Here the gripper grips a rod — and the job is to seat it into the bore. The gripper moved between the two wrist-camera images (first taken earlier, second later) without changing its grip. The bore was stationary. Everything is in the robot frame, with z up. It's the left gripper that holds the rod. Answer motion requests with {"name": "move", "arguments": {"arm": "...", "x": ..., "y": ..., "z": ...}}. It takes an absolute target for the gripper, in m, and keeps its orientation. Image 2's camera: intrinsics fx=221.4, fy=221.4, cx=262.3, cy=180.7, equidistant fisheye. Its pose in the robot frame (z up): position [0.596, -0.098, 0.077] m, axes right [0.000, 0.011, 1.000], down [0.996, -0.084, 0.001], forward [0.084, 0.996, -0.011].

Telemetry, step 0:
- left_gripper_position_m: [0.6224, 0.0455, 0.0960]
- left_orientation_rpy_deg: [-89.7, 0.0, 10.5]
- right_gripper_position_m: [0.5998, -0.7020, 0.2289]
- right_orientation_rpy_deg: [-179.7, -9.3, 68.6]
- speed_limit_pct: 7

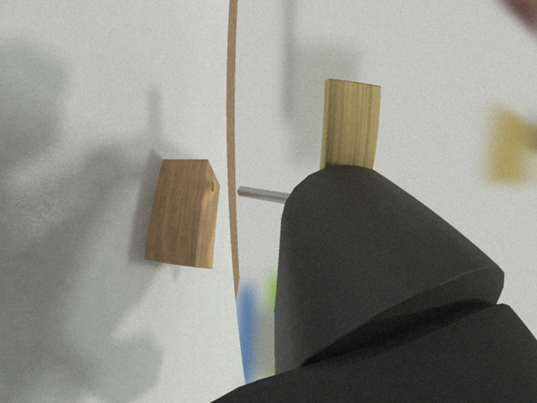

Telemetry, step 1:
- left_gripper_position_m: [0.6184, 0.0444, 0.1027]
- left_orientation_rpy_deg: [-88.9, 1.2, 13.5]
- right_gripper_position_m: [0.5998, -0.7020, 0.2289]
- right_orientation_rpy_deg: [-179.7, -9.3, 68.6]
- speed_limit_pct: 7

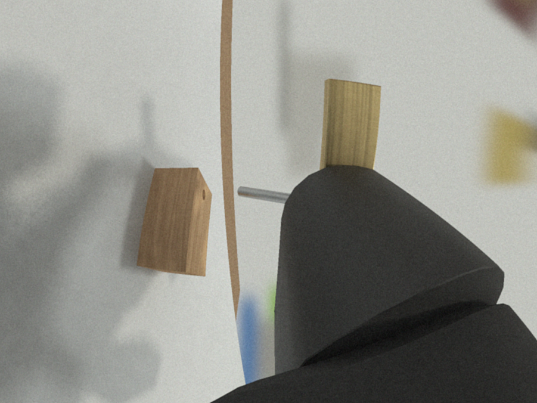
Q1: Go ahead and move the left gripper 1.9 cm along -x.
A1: {"name": "move", "arguments": {"arm": "left", "x": 0.5994, "y": 0.0444, "z": 0.1027}}
